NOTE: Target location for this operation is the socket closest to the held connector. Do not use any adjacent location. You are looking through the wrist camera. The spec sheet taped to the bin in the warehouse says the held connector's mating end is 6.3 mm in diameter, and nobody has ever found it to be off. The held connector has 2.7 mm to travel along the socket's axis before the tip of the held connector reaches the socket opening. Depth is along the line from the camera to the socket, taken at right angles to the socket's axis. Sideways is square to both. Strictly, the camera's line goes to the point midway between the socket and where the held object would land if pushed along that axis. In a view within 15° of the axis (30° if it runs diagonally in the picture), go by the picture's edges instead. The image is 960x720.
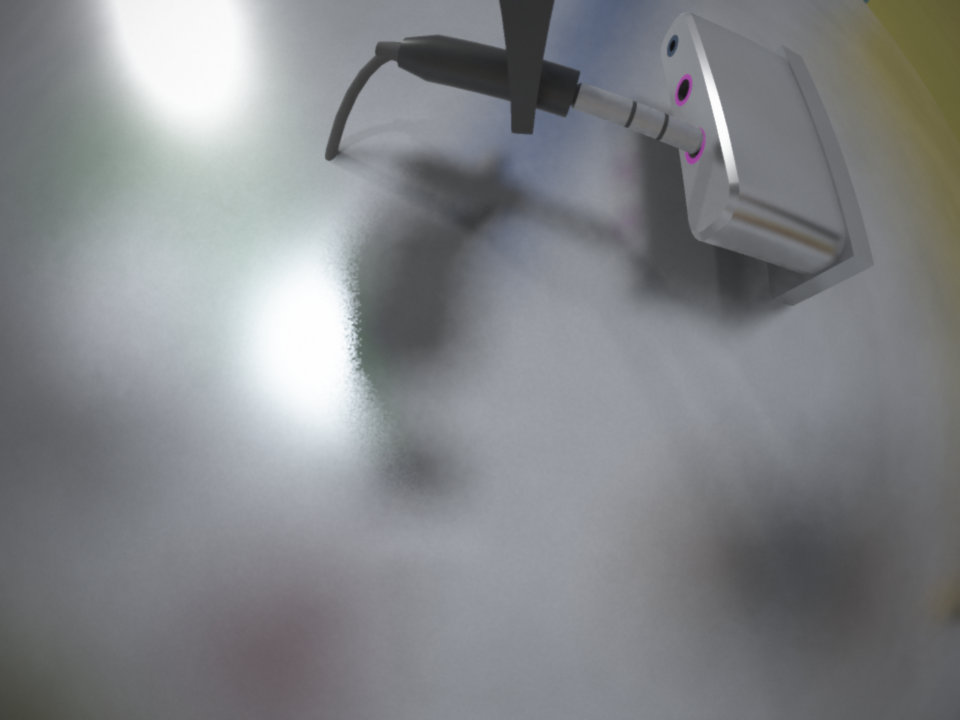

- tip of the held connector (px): (699, 142)
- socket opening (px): (695, 145)
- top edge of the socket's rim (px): (698, 133)
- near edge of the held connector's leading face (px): (702, 143)
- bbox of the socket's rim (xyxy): [688, 133, 702, 158]
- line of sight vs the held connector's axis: 71.3°
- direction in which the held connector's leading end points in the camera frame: [0.96, 0.28, 0.03]
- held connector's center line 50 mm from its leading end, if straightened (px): (476, 83)
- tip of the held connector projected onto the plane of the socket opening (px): (709, 146)
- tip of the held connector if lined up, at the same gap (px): (685, 142)
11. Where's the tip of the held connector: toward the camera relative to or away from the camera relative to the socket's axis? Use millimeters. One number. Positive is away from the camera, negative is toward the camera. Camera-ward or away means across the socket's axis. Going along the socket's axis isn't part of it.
-7
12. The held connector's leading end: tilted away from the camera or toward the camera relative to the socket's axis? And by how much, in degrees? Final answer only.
toward, 9.2°
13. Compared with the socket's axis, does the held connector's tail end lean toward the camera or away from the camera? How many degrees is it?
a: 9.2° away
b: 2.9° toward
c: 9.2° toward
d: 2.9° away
a
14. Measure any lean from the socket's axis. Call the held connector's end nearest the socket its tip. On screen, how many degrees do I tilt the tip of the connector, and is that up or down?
4.1°, up
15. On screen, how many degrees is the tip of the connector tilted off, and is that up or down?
4.1°, down
